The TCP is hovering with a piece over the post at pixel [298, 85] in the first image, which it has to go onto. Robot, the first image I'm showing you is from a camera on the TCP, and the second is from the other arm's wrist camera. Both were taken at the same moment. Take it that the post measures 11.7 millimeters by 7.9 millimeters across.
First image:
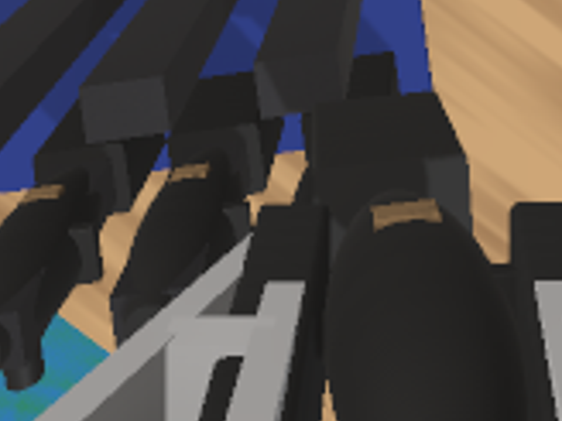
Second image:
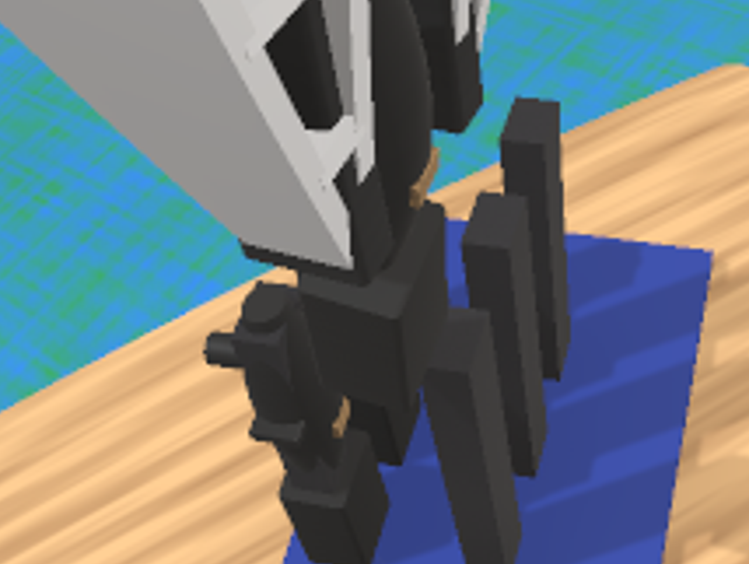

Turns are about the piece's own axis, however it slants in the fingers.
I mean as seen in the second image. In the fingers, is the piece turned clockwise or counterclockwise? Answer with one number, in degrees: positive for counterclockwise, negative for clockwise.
4
